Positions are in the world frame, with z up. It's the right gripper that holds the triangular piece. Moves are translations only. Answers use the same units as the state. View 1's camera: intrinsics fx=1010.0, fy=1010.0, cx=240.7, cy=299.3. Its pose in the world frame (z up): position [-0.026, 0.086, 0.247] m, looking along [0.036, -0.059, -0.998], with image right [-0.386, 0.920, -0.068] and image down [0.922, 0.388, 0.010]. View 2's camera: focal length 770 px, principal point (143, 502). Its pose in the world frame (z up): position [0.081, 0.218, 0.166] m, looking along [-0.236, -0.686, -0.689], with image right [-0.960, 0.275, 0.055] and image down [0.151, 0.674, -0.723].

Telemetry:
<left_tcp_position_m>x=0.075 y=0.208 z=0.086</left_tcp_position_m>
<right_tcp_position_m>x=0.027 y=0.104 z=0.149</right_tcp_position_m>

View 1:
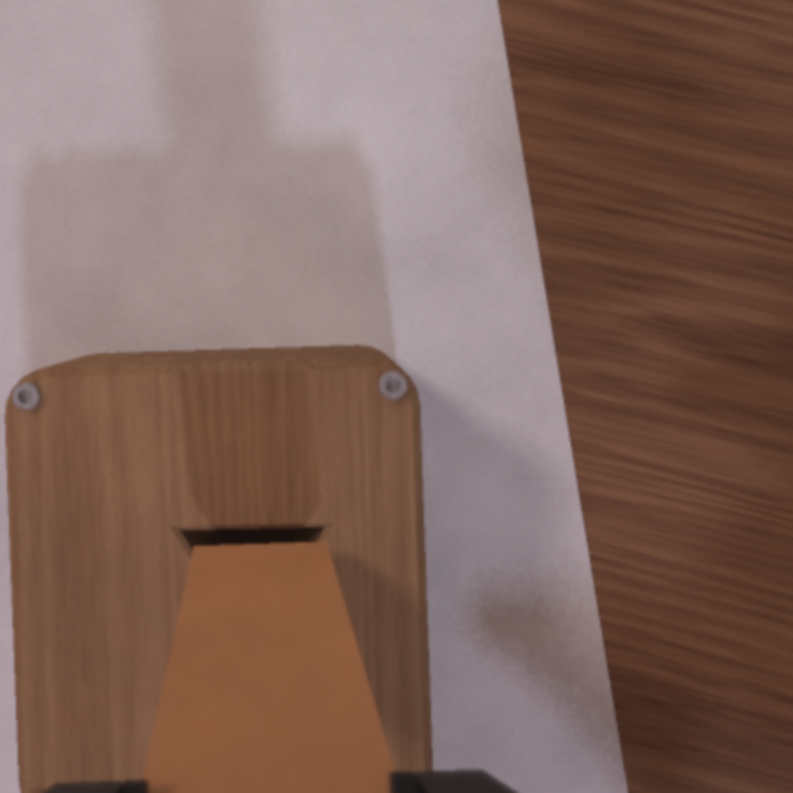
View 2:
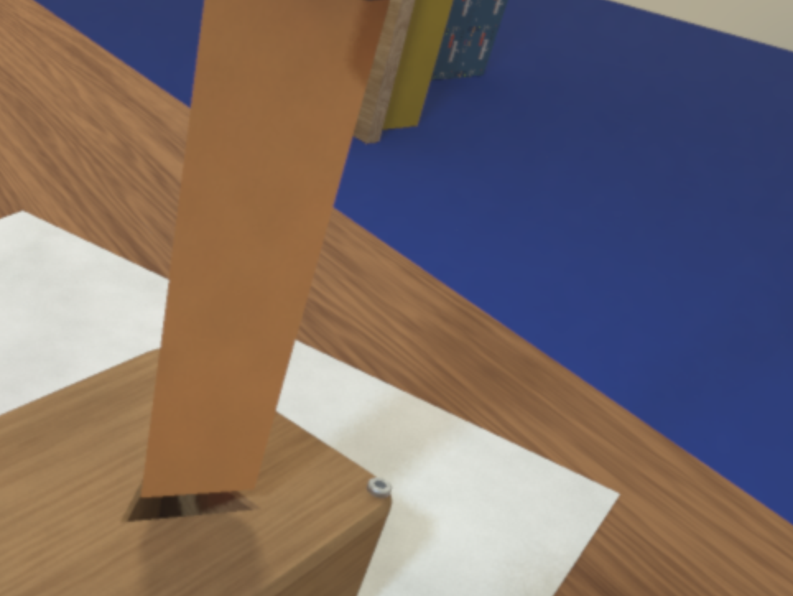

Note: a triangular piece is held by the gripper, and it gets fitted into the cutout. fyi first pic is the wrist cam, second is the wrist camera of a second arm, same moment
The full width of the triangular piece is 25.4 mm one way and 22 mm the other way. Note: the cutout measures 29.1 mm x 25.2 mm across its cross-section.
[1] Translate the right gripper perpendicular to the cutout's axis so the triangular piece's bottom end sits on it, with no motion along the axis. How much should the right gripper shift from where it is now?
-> x=0.001 y=-0.002 z=0.000
